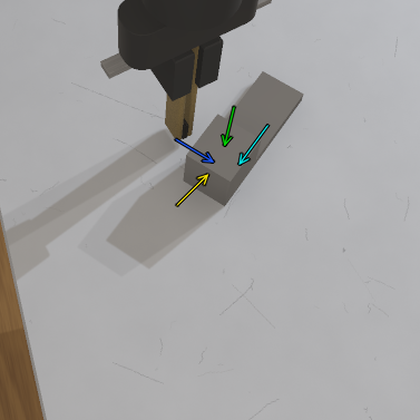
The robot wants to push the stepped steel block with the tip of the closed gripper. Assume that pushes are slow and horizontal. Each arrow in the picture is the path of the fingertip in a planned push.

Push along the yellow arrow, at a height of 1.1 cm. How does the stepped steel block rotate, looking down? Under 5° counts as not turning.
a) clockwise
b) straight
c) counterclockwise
b
